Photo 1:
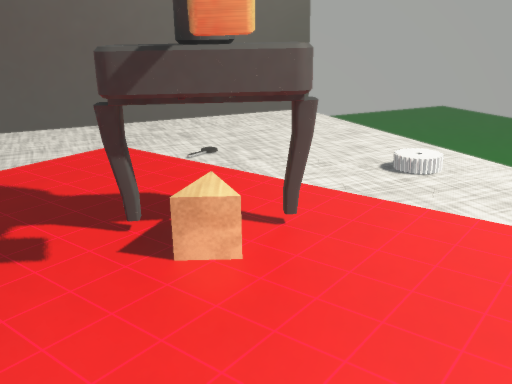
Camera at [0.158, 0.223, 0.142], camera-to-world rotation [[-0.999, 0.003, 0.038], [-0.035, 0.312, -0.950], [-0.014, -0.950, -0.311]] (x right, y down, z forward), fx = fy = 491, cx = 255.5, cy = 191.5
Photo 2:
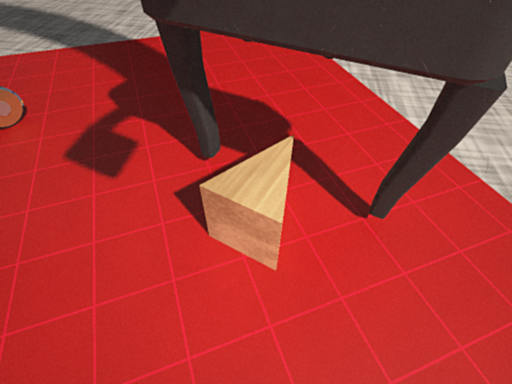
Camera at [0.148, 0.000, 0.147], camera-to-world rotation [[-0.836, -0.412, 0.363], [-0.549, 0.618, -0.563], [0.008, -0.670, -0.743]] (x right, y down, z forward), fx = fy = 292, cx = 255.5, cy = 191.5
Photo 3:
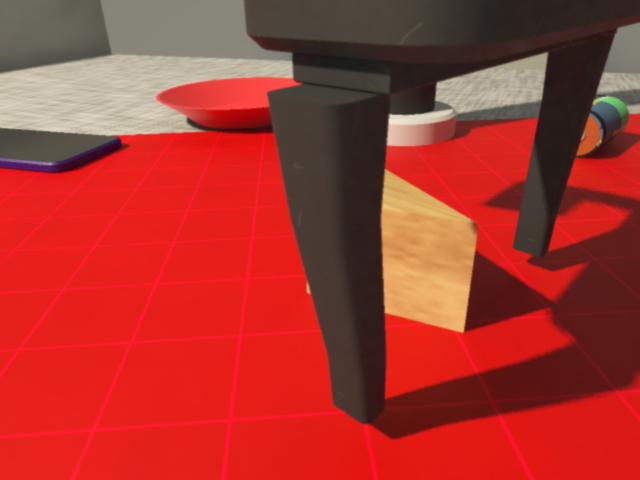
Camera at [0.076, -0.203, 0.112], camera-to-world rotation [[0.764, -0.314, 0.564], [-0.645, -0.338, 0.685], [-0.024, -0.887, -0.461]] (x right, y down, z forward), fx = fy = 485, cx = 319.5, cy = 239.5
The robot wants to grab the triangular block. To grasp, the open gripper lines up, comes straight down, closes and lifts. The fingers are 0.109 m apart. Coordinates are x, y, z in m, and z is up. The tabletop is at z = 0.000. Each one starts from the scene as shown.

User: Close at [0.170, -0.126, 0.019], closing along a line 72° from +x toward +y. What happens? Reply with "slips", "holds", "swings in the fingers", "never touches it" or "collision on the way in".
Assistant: collision on the way in

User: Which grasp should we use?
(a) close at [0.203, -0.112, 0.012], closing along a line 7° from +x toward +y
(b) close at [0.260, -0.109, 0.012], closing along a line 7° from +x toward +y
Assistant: (a)

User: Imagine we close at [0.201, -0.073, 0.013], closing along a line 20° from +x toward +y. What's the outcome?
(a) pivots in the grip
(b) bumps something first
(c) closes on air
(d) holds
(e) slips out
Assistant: d

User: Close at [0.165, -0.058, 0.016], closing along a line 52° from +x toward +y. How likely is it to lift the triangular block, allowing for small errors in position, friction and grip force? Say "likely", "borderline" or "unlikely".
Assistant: unlikely

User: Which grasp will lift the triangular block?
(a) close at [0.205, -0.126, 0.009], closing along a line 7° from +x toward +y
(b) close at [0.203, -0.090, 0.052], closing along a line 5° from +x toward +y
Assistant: (a)
